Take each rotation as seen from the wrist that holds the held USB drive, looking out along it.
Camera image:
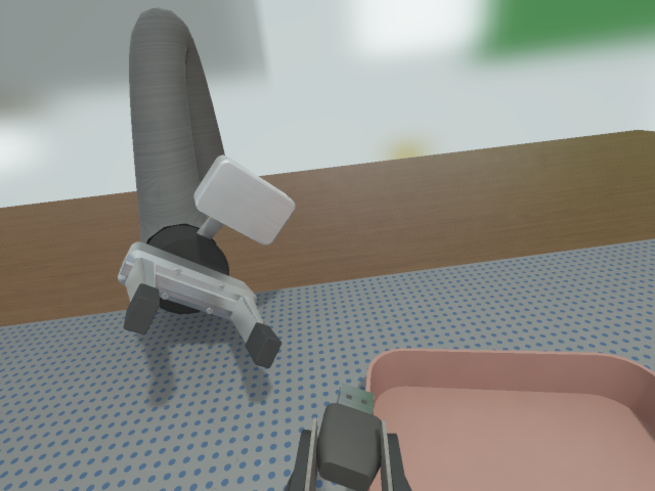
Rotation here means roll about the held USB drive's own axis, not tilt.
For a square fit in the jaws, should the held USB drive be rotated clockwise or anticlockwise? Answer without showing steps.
anticlockwise
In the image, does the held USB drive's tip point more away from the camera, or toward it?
away
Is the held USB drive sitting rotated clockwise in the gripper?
yes
